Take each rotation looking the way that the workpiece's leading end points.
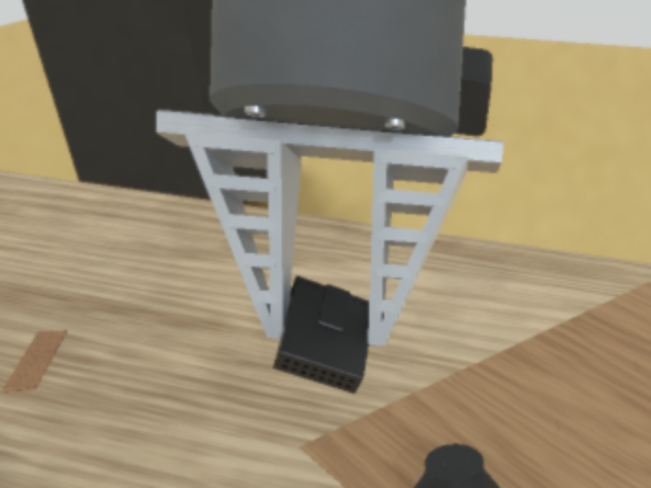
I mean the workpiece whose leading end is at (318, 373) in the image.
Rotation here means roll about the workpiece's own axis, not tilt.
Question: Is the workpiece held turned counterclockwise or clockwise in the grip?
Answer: counterclockwise
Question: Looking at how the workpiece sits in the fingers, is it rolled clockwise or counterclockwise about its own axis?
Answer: counterclockwise
